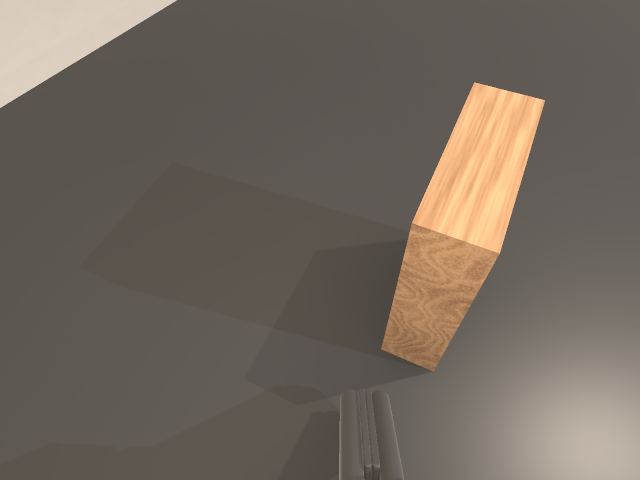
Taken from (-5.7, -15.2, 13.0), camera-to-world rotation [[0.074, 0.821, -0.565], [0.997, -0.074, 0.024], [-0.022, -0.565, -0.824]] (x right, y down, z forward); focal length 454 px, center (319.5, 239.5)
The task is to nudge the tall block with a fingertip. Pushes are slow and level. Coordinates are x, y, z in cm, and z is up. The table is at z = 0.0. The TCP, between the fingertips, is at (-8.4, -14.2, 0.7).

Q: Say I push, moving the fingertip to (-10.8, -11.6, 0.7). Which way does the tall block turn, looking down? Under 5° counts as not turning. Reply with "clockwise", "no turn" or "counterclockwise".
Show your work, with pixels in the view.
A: The push goes from (363, 419) to (441, 324).
In the view, it goes mostly up.
The center of mass is at (451, 242). Projected to the push's height, it's at (434, 287).
The push's line passes right of the center of mass.
Pushing up, right of the center of mass, turns it counterclockwise.
Answer: counterclockwise
